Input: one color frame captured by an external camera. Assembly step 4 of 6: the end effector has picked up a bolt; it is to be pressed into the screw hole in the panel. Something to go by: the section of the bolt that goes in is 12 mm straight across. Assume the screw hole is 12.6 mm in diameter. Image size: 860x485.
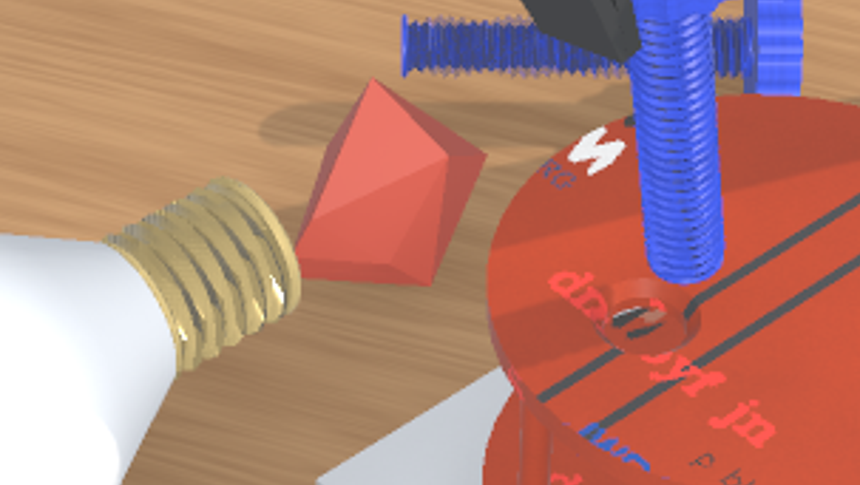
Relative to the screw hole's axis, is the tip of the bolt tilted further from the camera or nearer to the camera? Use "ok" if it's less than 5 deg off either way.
Further

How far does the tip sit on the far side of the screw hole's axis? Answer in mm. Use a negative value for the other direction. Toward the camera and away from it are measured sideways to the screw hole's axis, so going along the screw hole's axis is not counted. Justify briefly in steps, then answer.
Tip at (685, 256), screw hole at (646, 316)
Gap along the axis ≈ 7.4 mm
Pushed straight in, it lands at (682, 292)
Its miss has a component of 27.1 px further from the camera
Scale that way ≈ 4.61 px/mm
Offset = 27.1 / 4.61 = 5.9 mm
Answer: 5.9

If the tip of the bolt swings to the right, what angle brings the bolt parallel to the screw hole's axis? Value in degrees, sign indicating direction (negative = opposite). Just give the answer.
-6

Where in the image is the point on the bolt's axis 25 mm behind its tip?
(677, 142)

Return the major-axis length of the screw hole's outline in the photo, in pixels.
84

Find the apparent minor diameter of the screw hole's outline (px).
58

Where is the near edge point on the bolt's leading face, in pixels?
(684, 286)

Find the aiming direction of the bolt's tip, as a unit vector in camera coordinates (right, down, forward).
[0.09, 0.64, 0.76]

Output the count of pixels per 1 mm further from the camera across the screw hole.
4.7

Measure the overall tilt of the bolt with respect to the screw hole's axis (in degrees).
9
